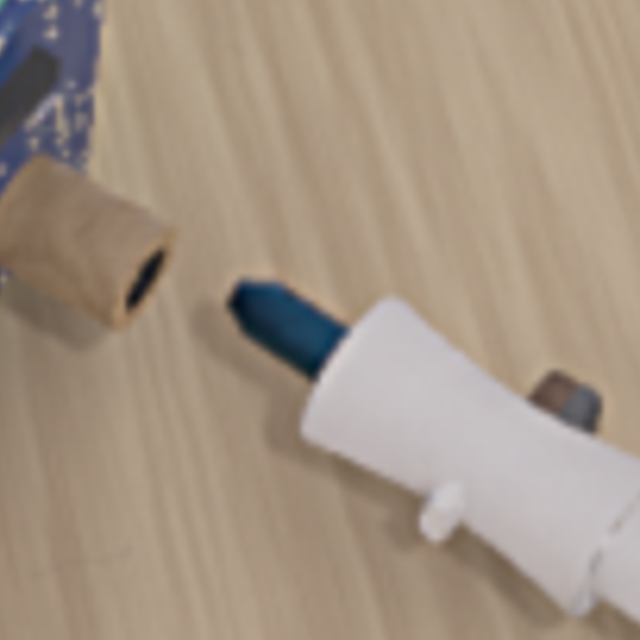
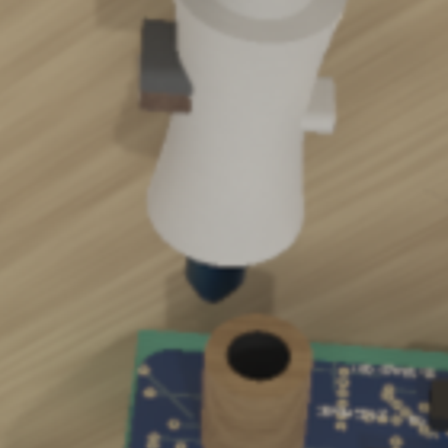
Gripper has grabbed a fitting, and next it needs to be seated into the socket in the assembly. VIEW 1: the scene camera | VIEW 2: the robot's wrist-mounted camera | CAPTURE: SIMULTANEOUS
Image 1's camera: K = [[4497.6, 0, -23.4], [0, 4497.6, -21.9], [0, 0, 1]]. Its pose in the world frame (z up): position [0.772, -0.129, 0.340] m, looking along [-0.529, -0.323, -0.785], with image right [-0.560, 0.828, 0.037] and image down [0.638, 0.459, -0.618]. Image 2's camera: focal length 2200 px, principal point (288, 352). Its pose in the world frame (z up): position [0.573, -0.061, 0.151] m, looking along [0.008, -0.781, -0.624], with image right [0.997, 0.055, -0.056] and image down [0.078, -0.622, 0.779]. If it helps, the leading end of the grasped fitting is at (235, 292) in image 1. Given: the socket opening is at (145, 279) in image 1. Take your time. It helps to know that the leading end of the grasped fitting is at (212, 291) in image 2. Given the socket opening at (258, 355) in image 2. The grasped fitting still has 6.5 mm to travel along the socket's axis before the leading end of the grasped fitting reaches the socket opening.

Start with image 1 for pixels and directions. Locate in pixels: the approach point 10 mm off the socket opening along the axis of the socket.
(241, 335)
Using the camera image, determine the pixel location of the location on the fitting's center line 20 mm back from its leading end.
(421, 414)
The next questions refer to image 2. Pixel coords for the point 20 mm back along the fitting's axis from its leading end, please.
(234, 150)
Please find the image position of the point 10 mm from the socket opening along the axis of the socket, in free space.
(263, 290)
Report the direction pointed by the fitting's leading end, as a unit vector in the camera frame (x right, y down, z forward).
[-0.13, 0.61, 0.78]
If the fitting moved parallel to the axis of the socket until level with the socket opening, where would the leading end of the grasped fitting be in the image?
(210, 333)
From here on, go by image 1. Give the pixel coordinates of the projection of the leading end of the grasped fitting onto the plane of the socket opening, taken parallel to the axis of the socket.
(173, 257)
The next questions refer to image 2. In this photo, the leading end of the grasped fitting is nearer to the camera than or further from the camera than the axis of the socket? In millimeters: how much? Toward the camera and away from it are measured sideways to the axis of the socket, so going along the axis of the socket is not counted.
2.5 mm further
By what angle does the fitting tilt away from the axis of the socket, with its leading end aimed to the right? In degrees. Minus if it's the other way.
-4
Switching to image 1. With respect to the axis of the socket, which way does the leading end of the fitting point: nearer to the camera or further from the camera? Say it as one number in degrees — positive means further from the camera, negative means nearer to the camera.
2
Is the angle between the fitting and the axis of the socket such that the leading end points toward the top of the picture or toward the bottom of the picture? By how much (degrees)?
3 degrees up
